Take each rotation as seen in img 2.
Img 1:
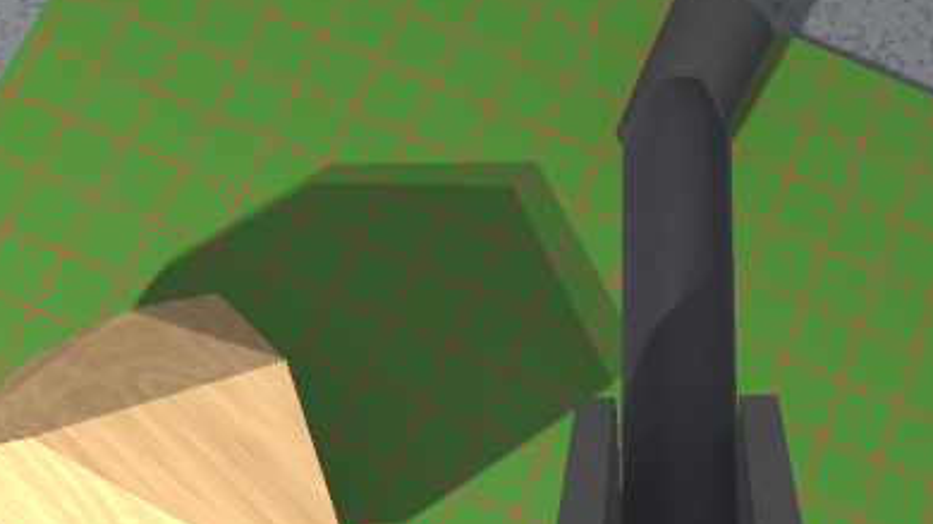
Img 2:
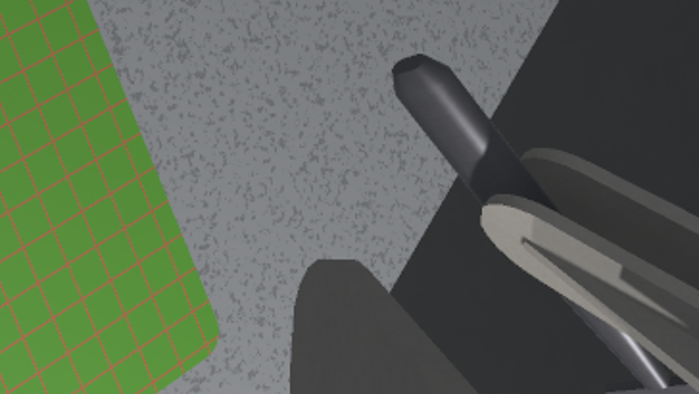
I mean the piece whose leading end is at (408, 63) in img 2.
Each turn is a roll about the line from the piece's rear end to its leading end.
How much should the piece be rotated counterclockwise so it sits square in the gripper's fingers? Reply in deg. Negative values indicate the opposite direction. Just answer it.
-27
